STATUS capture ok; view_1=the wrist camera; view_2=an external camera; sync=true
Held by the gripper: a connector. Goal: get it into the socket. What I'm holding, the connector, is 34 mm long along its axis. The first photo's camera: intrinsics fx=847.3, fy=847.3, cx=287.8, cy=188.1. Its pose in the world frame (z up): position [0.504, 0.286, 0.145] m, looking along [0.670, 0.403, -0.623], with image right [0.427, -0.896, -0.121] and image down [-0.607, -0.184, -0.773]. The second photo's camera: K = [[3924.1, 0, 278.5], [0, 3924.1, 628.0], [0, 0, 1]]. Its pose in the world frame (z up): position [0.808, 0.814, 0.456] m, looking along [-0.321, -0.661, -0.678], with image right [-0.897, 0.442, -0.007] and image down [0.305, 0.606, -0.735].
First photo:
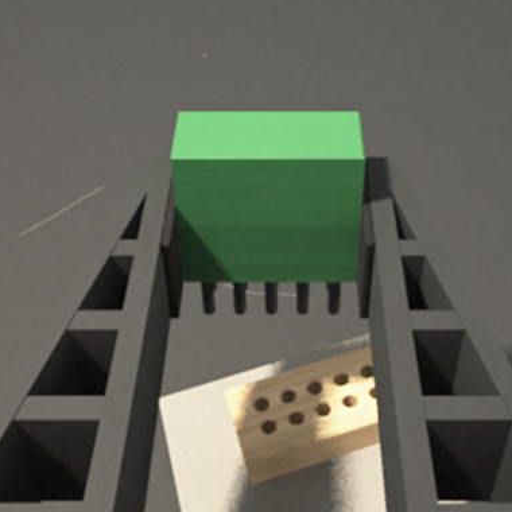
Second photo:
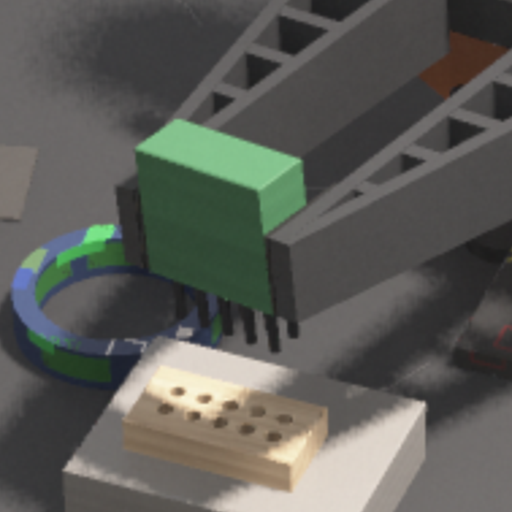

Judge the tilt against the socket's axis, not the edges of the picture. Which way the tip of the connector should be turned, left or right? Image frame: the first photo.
It should be turned to the right.
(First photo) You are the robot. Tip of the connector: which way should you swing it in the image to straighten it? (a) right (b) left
a
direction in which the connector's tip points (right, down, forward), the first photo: [0.00, 0.77, 0.64]
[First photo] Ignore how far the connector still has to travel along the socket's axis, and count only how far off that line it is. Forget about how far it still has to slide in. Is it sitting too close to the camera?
No
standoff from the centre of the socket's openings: 23.6 mm
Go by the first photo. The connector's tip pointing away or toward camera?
away
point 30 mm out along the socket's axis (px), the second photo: x=222, y=275
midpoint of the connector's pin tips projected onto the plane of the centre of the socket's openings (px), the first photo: x=288, y=387
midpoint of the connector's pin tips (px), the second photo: x=237, y=326
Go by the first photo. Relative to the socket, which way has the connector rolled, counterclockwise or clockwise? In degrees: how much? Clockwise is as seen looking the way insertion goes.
clockwise, 16°
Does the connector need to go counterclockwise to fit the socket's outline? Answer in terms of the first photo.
Yes
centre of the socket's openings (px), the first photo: x=319, y=397
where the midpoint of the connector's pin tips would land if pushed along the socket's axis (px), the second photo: x=239, y=433
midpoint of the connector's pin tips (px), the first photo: x=271, y=298
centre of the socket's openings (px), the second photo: x=224, y=412
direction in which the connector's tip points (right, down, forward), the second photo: [0.09, 0.79, 0.61]
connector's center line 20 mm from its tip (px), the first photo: x=270, y=208
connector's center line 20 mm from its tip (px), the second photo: x=225, y=225
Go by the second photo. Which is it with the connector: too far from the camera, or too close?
Too close to the camera, 5.6 mm.
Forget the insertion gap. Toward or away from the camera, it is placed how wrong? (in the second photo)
Too much toward the camera
